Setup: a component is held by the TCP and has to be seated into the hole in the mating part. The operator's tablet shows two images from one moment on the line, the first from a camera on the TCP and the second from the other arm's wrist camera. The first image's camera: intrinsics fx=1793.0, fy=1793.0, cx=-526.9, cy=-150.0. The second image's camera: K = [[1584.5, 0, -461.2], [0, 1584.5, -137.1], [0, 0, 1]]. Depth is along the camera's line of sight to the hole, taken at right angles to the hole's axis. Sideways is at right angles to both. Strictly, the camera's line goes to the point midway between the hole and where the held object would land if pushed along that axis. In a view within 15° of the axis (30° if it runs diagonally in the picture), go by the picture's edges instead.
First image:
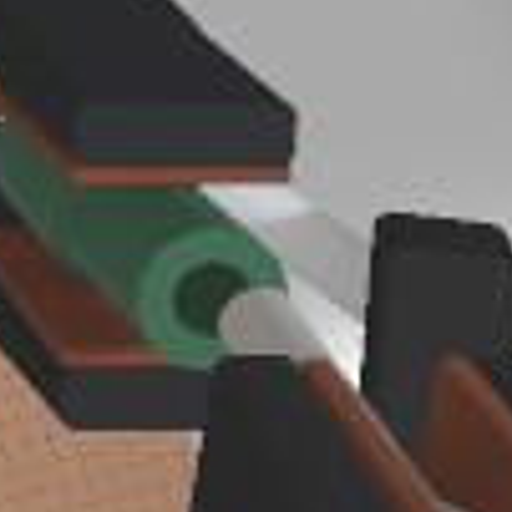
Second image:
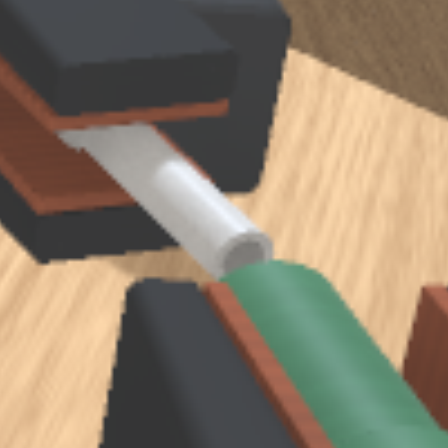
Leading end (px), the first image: (257, 320)
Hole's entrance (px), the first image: (213, 300)
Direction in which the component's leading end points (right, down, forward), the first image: [0.01, -0.34, 0.94]
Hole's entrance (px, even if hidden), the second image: (264, 324)
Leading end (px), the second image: (243, 260)
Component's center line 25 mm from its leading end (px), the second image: (122, 143)
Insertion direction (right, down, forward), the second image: [0.00, 0.36, -0.93]
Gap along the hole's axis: 12 mm
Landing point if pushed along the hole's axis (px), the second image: (292, 331)
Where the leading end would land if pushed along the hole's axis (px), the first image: (206, 271)
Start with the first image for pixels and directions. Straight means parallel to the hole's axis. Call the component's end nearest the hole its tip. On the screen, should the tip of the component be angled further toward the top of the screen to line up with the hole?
No
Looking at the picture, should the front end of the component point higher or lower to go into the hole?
lower
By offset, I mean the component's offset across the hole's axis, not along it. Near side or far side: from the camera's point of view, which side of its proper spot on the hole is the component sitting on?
Near side
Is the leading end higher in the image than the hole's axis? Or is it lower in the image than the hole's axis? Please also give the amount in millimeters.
Higher, 2 mm
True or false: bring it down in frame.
True
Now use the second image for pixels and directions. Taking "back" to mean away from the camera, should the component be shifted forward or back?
forward
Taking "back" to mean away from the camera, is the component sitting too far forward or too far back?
too far back
